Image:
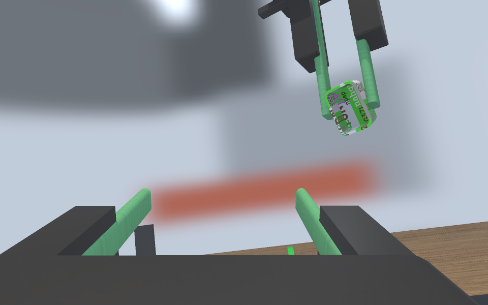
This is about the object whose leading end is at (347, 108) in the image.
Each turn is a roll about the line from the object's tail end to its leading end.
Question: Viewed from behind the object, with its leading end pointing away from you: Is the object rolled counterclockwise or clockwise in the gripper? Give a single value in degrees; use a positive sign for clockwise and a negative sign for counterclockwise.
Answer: 10.0
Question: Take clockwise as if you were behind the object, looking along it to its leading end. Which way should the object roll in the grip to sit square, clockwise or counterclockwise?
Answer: Counterclockwise
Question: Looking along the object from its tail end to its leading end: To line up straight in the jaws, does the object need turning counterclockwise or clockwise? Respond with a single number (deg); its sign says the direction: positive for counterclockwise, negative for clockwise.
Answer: 10.0
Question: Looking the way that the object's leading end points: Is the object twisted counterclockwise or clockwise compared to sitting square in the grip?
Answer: Clockwise
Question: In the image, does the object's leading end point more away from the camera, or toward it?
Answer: Toward
